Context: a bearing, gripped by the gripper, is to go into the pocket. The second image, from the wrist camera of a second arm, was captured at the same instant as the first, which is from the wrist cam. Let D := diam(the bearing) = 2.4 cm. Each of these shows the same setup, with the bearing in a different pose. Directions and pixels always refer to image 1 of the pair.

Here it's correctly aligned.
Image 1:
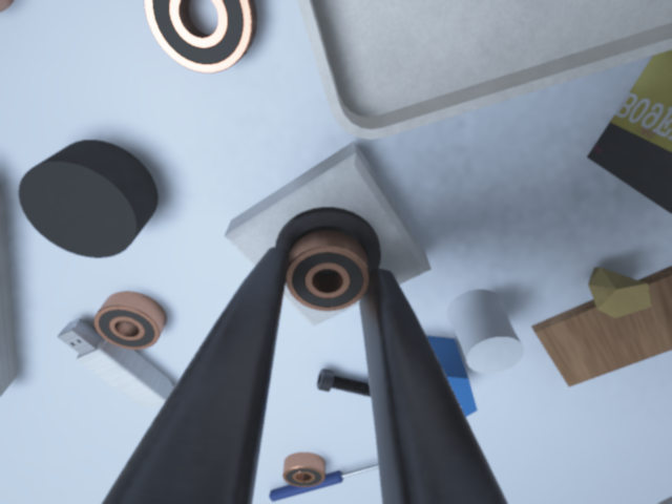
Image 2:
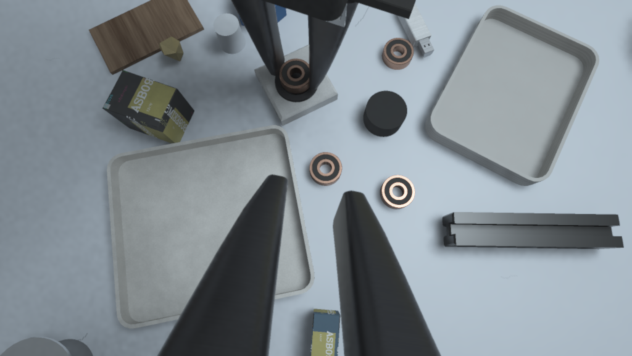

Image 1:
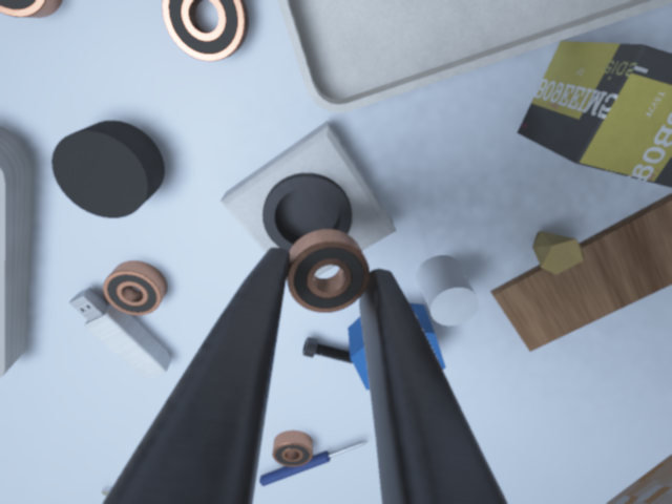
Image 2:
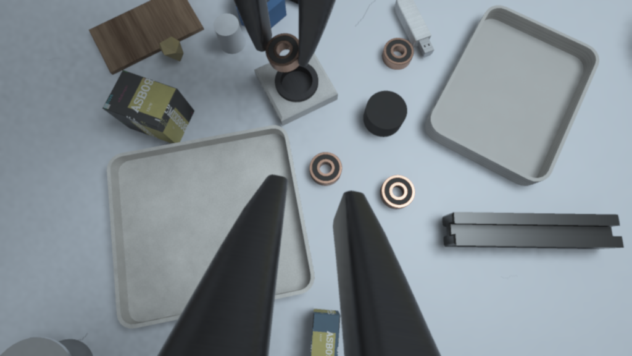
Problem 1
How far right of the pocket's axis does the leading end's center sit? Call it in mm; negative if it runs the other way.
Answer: +6.2
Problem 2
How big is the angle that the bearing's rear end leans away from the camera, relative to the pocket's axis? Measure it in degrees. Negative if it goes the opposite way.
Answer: -3
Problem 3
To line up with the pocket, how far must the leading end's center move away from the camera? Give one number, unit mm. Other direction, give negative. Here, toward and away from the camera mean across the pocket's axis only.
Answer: -1.8
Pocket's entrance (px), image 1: (307, 219)

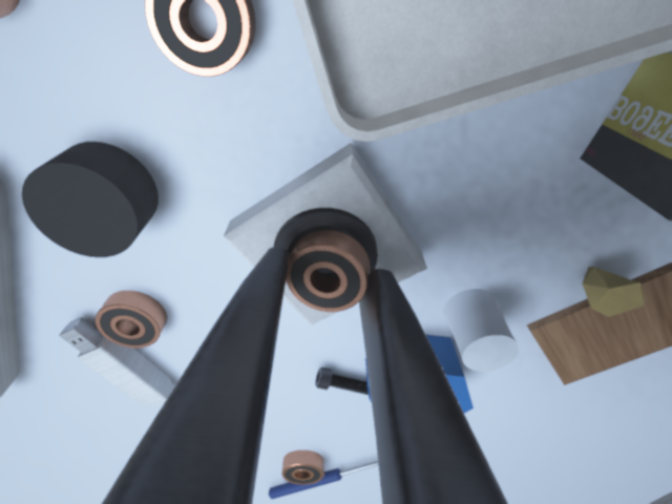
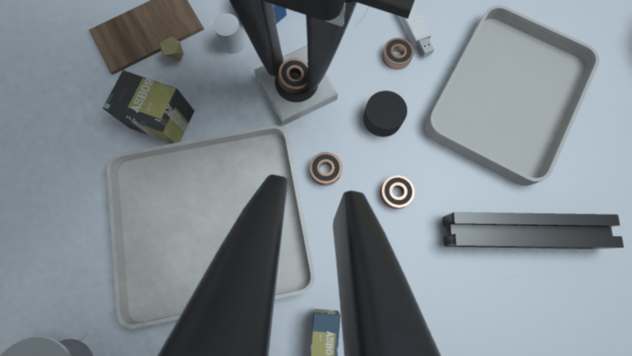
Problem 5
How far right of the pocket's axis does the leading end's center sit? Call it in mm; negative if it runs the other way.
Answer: +1.6
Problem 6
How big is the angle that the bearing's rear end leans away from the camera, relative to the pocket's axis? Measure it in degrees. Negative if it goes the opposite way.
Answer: -3
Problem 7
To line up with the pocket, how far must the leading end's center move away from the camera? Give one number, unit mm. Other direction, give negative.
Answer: +0.9
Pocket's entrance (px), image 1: (325, 258)
